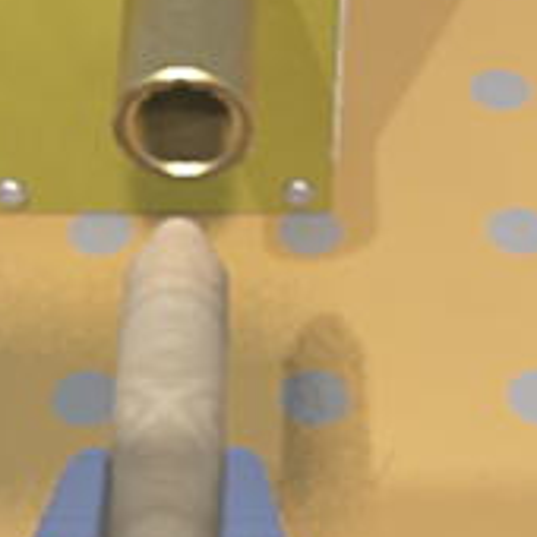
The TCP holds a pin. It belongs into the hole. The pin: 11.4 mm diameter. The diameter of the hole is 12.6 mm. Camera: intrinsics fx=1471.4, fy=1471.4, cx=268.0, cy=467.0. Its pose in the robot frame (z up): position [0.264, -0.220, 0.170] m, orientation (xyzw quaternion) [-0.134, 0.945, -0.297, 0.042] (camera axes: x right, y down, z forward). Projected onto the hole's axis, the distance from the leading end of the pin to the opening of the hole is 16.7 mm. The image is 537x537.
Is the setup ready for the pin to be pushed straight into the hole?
Yes. It's lined up and straight, so slide it straight in.

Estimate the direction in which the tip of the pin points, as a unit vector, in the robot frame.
[0.28, -0.96, 0.01]

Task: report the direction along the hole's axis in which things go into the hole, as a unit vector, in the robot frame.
[0.28, -0.96, 0.00]
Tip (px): [179, 235]
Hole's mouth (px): [184, 130]
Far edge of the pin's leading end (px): [178, 251]
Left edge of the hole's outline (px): [130, 126]
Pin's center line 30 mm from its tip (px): [168, 456]
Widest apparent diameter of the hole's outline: 107 px
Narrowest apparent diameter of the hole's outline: 81 px
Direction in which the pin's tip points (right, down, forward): [0.00, -0.82, 0.57]
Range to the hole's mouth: 17.8 cm
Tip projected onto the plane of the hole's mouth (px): [184, 131]
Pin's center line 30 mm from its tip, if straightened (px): [168, 455]
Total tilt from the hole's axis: 0.3°
